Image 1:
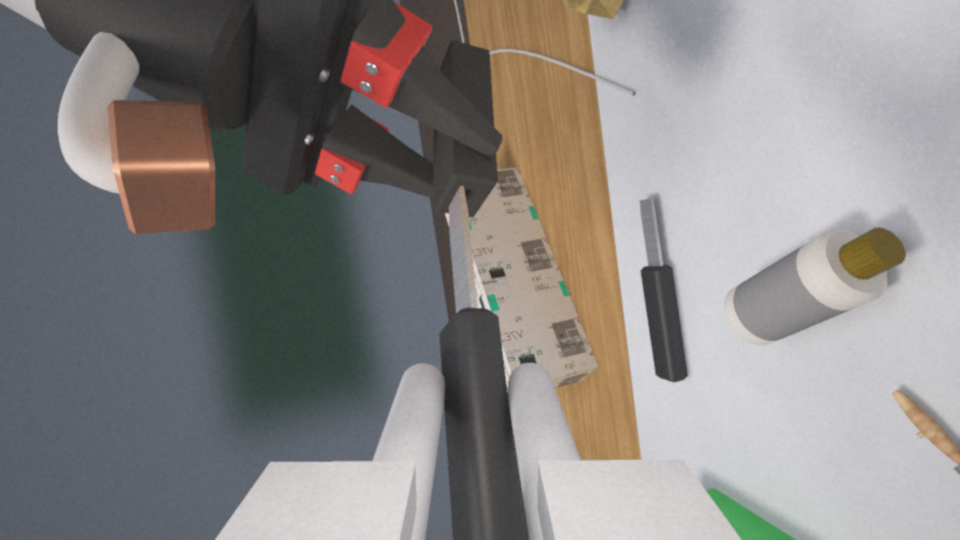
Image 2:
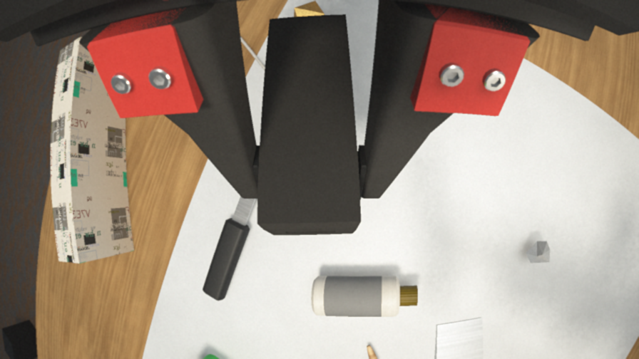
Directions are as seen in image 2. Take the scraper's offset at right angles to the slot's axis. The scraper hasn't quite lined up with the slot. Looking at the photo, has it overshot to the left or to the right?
It has overshot to the right.
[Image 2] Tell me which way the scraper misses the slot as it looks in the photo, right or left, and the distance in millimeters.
Right, 34.5 millimeters
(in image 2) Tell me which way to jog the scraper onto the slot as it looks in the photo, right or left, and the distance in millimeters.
Left, 34.5 millimeters
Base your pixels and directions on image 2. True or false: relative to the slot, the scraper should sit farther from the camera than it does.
True
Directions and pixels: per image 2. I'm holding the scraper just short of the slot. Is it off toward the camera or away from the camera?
It's off toward the camera.
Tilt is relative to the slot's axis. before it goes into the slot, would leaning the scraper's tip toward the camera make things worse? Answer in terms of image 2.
yes
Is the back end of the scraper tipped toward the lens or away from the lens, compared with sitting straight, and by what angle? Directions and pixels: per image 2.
Away from the lens, 3.3°
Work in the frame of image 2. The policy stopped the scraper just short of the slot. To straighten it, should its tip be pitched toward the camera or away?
Its tip should be pitched away from the camera.
